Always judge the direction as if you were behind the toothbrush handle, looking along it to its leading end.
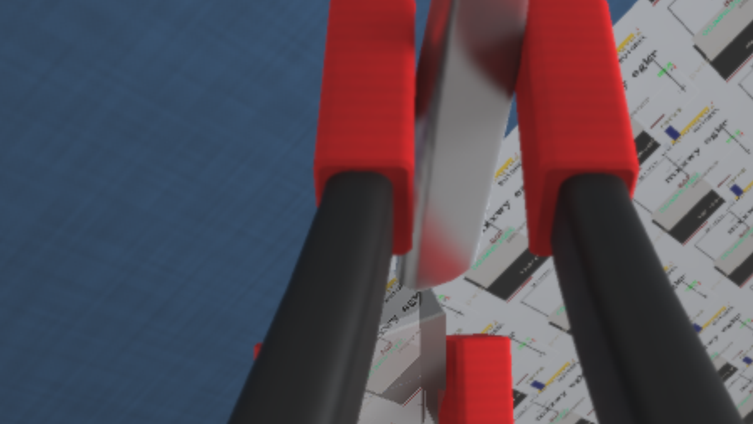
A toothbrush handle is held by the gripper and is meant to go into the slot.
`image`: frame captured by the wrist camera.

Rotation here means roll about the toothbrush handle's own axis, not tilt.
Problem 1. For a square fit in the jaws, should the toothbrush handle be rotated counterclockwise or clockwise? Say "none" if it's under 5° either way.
clockwise
